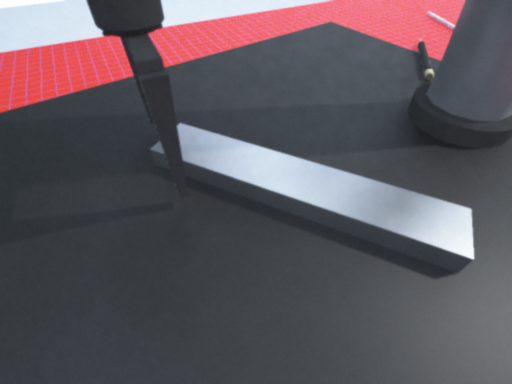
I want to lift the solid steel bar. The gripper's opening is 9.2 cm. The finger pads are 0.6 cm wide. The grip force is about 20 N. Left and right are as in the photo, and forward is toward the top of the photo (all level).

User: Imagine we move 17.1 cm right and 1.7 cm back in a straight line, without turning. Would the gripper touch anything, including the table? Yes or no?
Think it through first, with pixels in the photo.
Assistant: Path of the gripper's tip: [166, 153] to [391, 167]
Height above the table: 1.0 cm to 1.0 cm
After 6.0 cm, a finger hits the solid steel bar at [274, 191].
Answer: Yes
